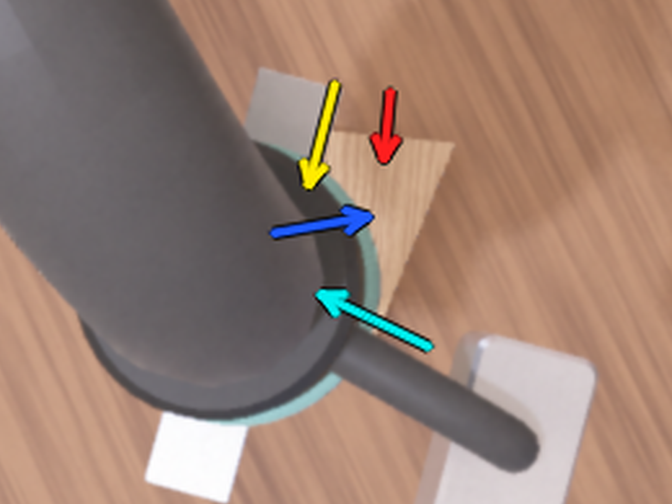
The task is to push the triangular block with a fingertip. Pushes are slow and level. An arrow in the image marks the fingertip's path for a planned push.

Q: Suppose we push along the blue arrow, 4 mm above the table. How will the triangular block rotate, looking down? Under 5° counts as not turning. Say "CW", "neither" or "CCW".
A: neither
